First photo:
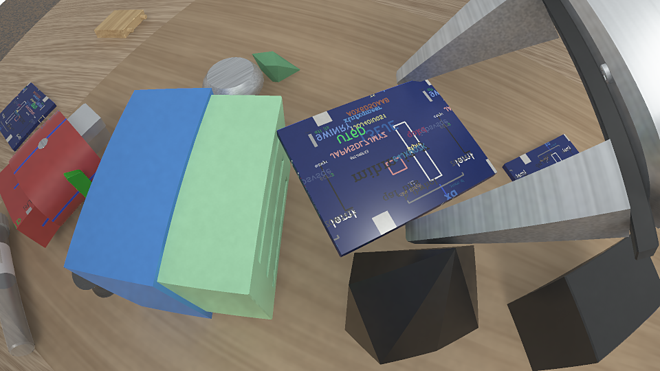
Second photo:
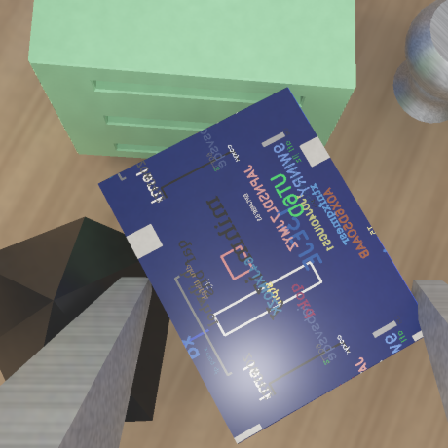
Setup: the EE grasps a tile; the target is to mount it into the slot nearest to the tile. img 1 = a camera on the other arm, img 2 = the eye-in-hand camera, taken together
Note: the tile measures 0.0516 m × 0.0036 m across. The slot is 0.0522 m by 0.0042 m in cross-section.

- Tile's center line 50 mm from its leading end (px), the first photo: (424, 138)
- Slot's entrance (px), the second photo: (200, 94)
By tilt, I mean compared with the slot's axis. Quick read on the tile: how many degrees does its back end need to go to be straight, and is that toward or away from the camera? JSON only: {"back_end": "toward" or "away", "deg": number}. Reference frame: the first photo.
{"back_end": "toward", "deg": 14.3}
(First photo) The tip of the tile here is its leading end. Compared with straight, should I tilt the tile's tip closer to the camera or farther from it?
Farther from the camera.
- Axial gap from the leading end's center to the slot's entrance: 13.1 mm
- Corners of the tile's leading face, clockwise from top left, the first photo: (276, 130), (341, 255), (340, 257), (277, 135)
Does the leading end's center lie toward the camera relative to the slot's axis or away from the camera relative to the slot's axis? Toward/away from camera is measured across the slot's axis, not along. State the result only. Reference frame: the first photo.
Toward
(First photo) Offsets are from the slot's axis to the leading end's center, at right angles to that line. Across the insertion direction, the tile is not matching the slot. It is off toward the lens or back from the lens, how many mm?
Toward the lens, 2.9 mm.
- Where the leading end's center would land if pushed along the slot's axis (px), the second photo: (197, 87)
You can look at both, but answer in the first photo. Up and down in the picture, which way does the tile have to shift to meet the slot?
Down
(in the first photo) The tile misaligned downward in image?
No
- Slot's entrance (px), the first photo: (269, 189)
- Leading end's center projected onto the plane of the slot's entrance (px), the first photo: (268, 187)
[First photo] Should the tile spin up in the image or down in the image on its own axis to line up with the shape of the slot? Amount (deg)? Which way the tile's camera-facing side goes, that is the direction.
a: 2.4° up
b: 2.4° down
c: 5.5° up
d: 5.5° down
c
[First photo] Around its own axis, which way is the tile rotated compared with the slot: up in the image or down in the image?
Down
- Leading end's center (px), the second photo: (195, 137)
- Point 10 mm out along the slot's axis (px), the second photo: (198, 131)
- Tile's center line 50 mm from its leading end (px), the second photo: (296, 315)
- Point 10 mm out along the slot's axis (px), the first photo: (297, 191)
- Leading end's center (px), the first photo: (305, 190)
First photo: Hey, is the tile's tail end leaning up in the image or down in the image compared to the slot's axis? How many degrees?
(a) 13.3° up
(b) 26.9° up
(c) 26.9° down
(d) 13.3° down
b
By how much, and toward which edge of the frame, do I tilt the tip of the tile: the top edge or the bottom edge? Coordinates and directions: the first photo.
26.9° toward the top edge
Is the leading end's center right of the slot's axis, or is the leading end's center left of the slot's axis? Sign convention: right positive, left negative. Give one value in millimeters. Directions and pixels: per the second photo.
-0.8
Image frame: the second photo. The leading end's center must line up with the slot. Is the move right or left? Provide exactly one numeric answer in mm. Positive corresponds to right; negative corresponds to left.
0.8
